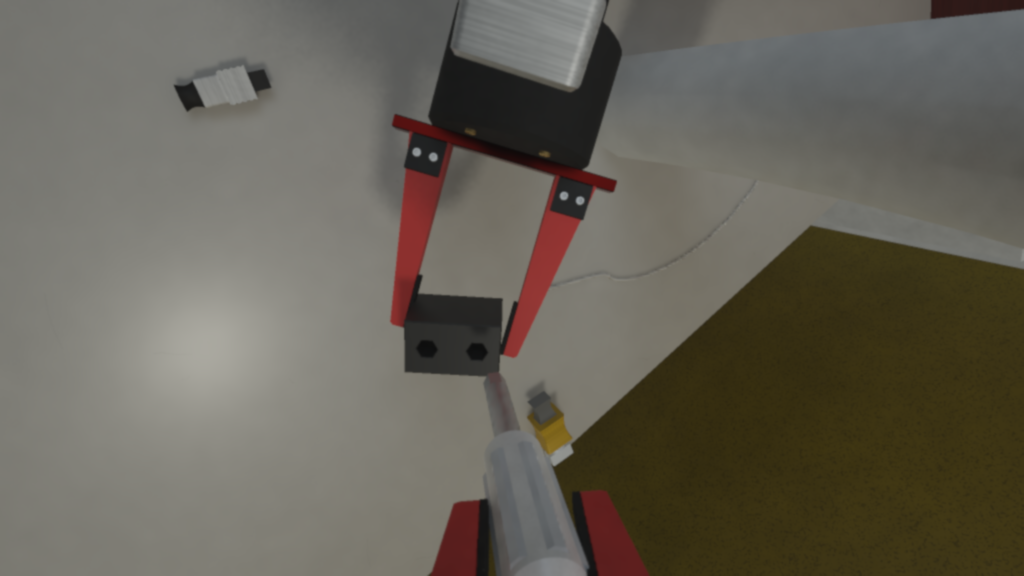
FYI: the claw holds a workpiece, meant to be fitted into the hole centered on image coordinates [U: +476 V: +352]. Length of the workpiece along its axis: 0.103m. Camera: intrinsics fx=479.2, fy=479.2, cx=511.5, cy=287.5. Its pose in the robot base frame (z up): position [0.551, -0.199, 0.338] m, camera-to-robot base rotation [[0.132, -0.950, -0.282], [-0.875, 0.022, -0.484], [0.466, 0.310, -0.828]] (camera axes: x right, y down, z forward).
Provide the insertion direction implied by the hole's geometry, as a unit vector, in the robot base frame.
[0.03, -0.46, -0.89]
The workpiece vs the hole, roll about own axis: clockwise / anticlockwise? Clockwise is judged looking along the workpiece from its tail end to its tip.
anticlockwise
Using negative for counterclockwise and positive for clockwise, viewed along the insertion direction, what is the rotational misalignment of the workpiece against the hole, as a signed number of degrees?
-8°
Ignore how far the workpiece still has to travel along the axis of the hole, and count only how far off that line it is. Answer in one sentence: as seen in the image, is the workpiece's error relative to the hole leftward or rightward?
Its error is rightward.
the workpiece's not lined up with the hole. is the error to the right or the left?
to the right
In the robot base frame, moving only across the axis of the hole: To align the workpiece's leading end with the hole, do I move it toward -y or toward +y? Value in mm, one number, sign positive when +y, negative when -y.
7.6
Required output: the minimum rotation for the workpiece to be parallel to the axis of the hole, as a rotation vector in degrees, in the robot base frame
[-8, -3, 1]
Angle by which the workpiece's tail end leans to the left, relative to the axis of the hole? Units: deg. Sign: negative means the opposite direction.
-8
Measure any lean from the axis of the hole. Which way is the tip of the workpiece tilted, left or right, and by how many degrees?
Left, 8 degrees
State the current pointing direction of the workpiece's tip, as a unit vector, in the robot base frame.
[-0.03, -0.34, -0.94]
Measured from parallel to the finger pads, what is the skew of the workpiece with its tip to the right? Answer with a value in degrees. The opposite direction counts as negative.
-7
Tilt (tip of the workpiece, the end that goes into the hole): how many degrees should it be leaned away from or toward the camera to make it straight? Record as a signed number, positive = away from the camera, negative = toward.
-3°
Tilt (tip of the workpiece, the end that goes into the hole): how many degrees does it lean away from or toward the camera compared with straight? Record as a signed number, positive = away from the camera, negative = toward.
3°
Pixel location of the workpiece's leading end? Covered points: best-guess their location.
(494, 380)
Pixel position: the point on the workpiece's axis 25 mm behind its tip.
(502, 412)
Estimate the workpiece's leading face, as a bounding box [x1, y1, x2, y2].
[485, 372, 503, 388]
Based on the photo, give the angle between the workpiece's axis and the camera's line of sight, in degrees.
27
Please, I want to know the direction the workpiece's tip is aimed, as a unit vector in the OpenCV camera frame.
[-0.15, -0.27, 0.95]
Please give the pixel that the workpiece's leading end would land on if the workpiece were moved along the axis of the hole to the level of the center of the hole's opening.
(495, 353)
